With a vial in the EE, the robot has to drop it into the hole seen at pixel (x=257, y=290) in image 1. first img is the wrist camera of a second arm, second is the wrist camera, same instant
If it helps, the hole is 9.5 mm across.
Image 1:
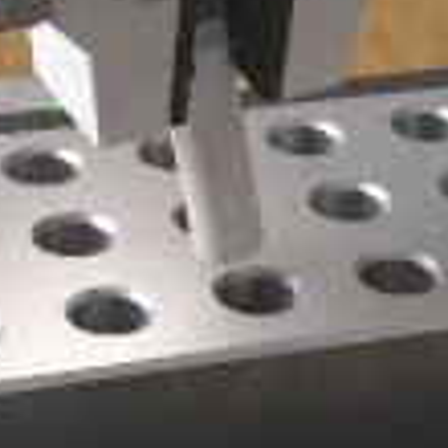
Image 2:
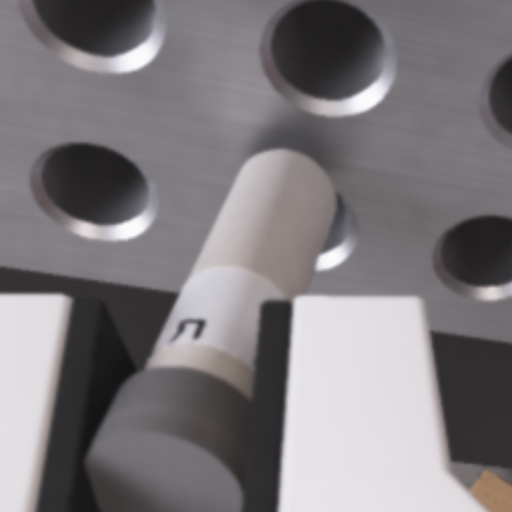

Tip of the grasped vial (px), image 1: (230, 249)
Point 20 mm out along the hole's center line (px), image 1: (264, 148)
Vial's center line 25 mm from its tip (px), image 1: (195, 65)
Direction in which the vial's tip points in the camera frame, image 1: [0.15, 0.88, 0.45]
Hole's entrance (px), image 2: (299, 227)
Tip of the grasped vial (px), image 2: (289, 190)
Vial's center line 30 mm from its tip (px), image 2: (198, 408)
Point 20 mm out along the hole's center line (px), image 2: (288, 386)
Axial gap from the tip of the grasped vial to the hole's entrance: 2.6 mm
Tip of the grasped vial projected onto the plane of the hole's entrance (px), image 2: (290, 171)
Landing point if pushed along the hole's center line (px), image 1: (230, 266)

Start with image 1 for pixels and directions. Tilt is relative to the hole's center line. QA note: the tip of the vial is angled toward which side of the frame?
Right

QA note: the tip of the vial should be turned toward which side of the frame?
Left

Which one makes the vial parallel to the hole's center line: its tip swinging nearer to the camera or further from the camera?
Further

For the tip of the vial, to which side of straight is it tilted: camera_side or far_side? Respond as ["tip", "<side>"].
["tip", "camera_side"]

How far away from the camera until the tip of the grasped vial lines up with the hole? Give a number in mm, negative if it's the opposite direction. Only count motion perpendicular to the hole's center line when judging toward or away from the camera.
-5.5

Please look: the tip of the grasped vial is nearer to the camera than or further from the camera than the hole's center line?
Further

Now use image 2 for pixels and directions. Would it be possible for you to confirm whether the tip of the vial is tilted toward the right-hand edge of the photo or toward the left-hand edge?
It is tilted toward the right-hand edge.
